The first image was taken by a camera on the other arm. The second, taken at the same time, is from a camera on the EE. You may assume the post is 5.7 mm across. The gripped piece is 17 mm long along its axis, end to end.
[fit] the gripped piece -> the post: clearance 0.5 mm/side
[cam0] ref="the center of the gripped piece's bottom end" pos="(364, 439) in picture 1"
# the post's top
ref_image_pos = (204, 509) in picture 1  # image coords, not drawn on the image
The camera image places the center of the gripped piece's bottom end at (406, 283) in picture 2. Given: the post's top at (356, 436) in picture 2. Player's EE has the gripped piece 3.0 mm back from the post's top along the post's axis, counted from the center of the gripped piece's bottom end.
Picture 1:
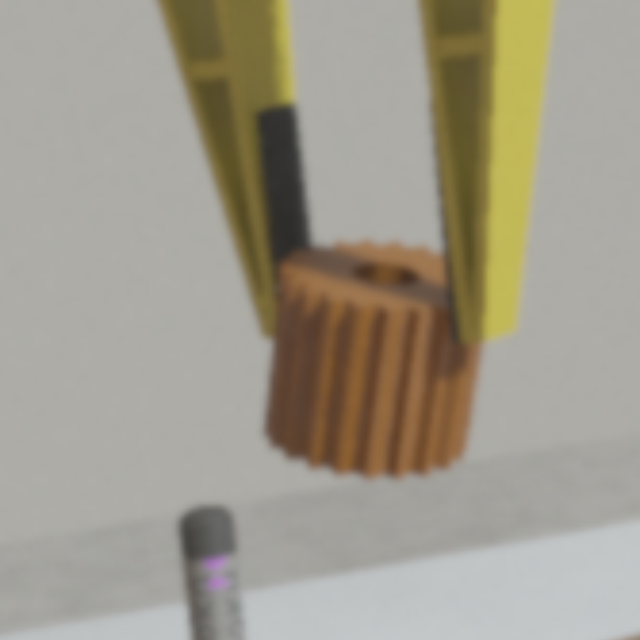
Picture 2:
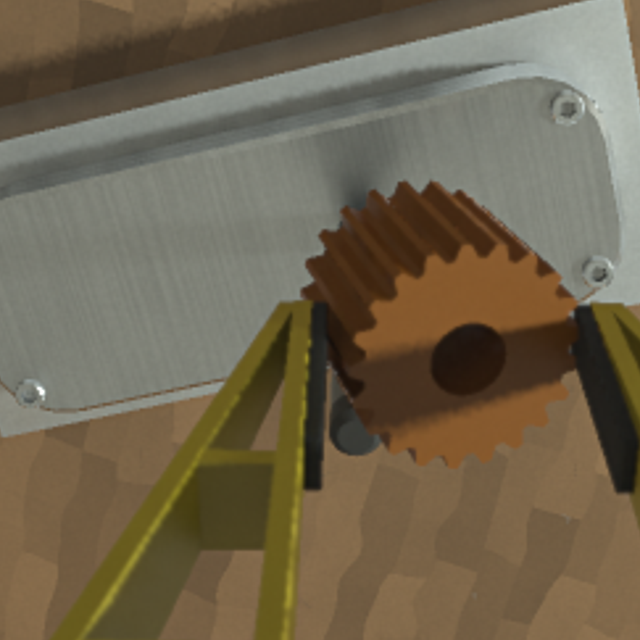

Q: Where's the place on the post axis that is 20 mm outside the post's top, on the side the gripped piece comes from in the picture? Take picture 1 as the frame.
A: (182, 301)

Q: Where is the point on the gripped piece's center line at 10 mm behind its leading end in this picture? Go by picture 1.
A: (377, 342)

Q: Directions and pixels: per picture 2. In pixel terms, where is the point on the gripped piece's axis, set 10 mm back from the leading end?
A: (441, 326)

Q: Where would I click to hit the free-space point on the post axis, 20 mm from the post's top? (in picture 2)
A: (356, 551)

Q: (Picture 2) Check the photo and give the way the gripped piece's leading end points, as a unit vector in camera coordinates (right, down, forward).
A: [-0.24, -0.34, 0.91]

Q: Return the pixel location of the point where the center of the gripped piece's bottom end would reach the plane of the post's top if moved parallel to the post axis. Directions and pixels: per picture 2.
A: (405, 271)

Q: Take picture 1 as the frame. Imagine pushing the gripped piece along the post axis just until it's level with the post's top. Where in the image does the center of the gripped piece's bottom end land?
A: (366, 469)

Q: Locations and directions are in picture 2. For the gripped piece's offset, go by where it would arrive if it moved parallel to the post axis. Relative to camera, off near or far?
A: Near

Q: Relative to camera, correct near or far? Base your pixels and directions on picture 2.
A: Far

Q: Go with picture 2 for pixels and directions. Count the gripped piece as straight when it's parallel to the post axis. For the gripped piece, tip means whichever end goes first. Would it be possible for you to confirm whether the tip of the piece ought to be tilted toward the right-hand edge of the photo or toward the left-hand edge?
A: It ought to be tilted toward the right-hand edge.

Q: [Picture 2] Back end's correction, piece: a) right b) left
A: b

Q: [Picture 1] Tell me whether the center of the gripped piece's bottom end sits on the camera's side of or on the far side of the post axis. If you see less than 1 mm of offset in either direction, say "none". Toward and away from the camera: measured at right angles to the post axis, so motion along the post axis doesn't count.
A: far side
